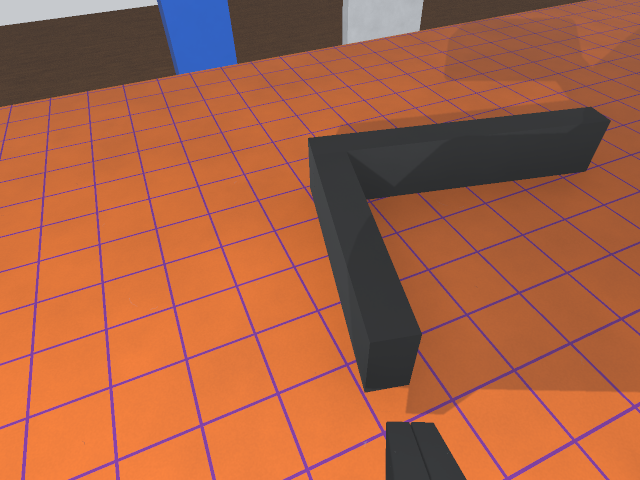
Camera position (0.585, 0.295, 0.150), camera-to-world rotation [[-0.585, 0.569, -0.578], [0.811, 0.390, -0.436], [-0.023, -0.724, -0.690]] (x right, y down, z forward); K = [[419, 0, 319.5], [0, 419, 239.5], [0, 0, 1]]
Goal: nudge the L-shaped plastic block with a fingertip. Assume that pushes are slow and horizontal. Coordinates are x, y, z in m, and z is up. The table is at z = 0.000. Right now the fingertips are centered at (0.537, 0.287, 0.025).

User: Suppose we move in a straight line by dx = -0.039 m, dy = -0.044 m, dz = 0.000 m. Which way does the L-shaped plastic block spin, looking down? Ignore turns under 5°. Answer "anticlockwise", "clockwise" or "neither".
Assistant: clockwise

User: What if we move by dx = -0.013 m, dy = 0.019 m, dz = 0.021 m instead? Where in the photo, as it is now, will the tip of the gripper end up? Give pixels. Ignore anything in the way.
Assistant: (516, 423)

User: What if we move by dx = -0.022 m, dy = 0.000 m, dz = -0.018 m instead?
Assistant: (434, 420)
